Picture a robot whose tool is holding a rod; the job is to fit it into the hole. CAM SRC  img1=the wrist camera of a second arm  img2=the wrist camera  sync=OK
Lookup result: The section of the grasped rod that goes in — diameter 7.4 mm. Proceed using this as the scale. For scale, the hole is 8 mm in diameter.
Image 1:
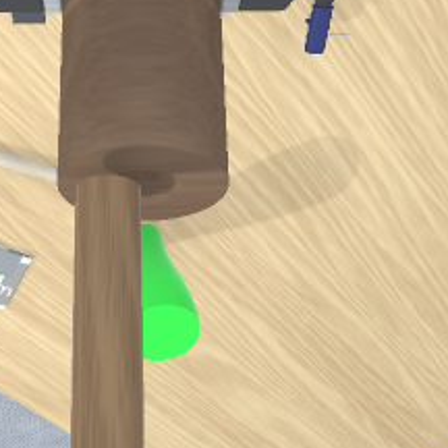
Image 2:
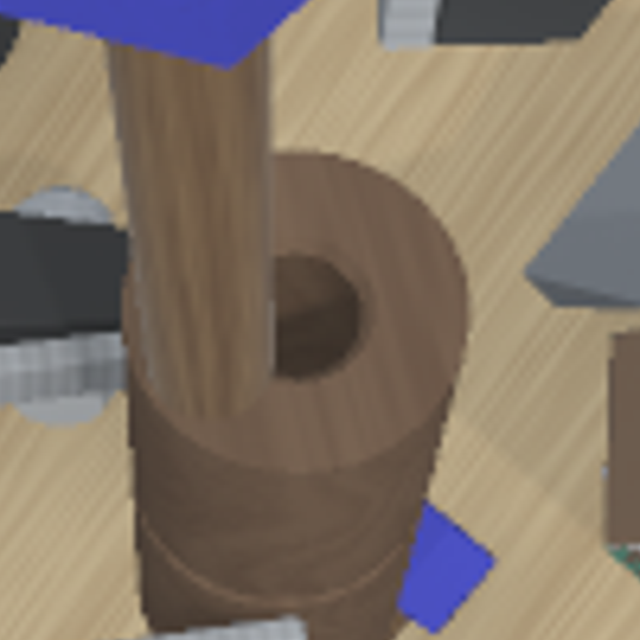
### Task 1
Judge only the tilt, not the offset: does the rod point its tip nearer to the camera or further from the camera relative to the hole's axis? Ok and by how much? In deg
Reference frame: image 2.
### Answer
0°
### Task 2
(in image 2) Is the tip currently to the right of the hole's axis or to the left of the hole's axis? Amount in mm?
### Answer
Left, 5 mm
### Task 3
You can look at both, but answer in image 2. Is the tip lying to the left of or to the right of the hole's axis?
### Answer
Left
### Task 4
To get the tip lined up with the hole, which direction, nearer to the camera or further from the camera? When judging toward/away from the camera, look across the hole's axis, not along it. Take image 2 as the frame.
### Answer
Further
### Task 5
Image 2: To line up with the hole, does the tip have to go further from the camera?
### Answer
Yes
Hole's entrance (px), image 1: [143, 187]
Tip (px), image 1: [108, 190]
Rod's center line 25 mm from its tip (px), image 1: [107, 411]
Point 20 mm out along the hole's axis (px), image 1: [144, 347]
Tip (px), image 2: [210, 361]
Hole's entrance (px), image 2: [295, 308]
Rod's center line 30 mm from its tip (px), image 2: [188, 59]
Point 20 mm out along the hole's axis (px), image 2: [314, 122]
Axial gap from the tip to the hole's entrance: 3 mm
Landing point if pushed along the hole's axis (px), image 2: [210, 385]
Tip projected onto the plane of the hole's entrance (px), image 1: [108, 165]
